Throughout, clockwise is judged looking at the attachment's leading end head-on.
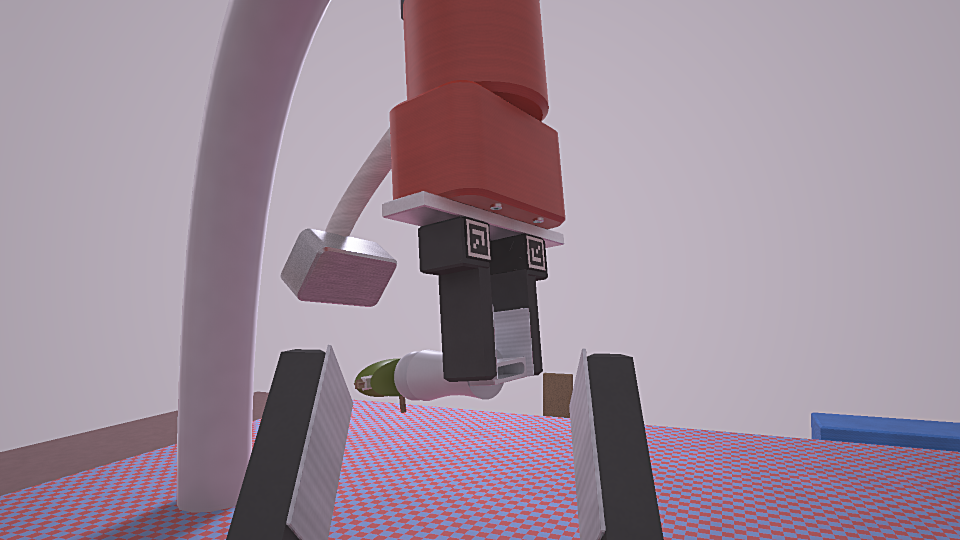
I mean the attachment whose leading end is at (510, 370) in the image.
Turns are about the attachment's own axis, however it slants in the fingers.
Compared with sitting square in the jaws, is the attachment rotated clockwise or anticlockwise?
anticlockwise
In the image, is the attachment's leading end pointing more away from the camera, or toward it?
toward
